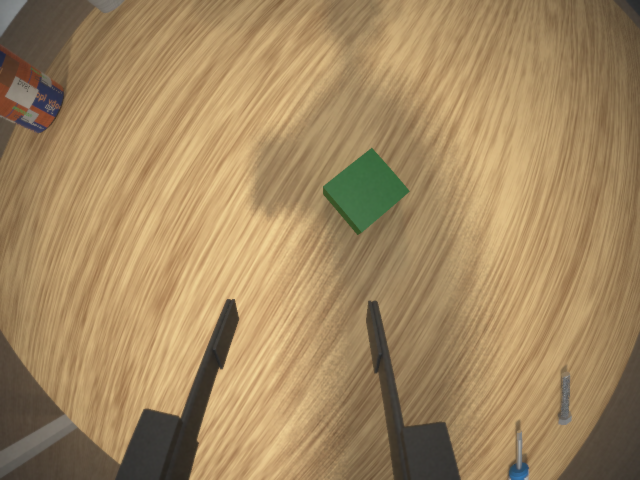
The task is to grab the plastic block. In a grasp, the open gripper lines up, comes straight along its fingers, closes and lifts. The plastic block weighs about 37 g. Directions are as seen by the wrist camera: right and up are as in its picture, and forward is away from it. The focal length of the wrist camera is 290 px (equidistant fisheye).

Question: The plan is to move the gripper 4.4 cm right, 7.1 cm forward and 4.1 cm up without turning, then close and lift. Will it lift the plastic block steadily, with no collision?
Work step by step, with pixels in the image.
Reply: Open fingertips: [329, 226] and [412, 227]
Their height above the table: 1.1 cm
Way in: clear.
The fingers overlap it by 1.4 cm from their tips.
They meet a corner or a slope.
That's too steep for friction to hold.
Answer: No.

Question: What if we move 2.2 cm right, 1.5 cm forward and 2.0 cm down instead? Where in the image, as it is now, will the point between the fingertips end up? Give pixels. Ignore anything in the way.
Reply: [346, 340]

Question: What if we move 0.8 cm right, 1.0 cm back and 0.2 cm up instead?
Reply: [318, 312]

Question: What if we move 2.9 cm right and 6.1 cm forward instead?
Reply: [352, 288]

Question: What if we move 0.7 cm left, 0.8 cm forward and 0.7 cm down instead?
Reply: [287, 320]

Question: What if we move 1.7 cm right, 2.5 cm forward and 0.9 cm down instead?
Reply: [334, 316]

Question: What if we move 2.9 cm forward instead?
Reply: [304, 298]

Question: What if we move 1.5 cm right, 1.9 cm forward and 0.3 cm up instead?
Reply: [333, 295]
